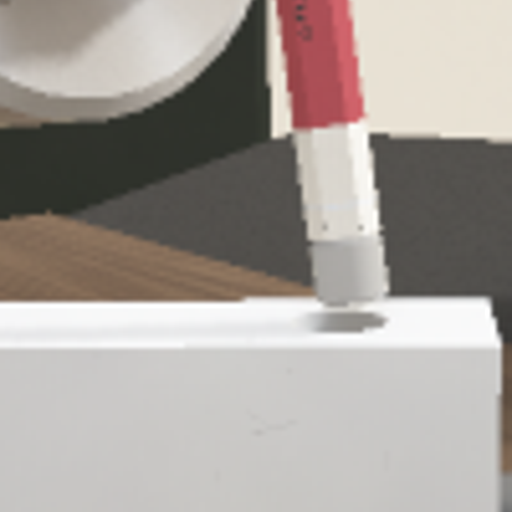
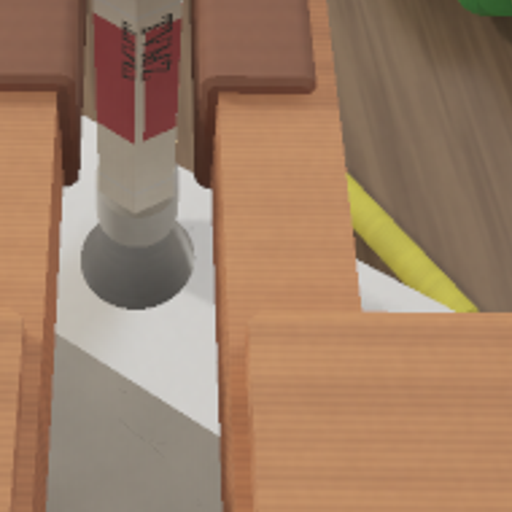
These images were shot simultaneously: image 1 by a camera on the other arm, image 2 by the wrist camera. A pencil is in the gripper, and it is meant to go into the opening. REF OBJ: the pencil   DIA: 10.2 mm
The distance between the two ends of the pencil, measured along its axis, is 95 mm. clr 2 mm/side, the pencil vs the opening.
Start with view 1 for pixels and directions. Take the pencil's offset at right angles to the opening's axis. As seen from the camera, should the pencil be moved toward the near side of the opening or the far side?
far
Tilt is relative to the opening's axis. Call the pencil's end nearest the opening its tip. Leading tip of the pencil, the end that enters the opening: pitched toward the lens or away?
Toward the lens
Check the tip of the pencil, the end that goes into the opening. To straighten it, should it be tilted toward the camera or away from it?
Away from it
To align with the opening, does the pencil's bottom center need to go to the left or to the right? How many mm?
Left, 2 mm
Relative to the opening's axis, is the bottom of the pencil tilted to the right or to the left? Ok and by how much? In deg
Right, 7°
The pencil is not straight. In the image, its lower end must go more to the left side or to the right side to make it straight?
left
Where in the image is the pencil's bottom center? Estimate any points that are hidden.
(353, 301)
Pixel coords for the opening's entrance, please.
(338, 321)
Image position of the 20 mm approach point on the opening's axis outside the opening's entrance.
(337, 184)
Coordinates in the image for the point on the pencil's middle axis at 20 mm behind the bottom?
(334, 161)
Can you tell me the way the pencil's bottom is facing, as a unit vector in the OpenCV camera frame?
[0.14, 0.98, 0.12]
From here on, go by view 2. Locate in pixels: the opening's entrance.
(137, 256)
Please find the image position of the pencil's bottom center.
(137, 211)
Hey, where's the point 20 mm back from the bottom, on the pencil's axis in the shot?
(137, 128)
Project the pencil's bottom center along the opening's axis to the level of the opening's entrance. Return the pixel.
(138, 229)
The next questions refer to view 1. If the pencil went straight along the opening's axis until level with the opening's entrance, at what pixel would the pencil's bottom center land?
(353, 326)
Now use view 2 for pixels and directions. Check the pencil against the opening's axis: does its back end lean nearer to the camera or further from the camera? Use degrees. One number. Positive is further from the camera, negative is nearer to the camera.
-9
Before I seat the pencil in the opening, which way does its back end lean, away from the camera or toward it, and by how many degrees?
Toward the camera, by 9 degrees.
